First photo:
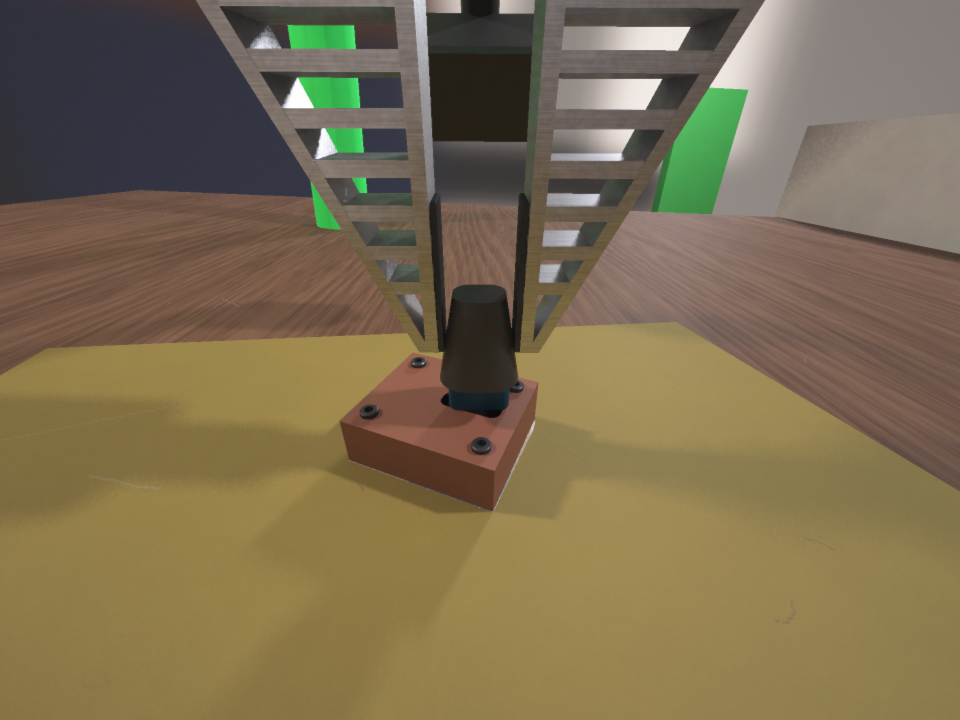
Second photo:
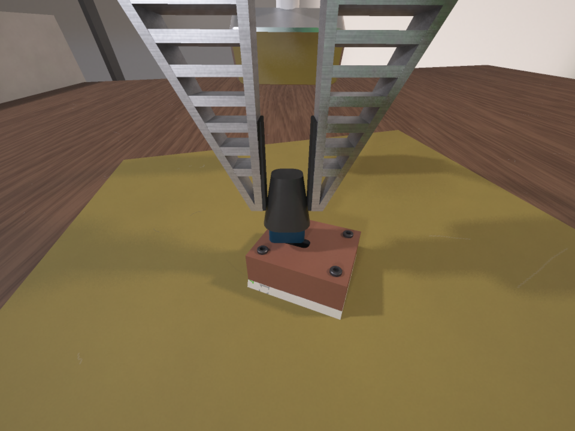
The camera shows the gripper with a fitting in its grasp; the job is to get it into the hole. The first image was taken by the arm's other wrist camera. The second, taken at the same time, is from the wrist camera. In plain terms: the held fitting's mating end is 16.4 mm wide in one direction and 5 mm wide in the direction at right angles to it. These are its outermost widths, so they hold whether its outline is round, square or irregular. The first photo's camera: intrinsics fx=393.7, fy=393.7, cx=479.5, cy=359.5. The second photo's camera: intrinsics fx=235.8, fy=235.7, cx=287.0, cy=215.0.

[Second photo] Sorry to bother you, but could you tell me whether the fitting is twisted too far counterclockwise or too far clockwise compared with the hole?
Counterclockwise
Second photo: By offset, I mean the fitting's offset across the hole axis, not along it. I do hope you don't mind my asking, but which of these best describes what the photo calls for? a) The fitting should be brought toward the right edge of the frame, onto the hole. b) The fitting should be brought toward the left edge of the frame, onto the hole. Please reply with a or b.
a
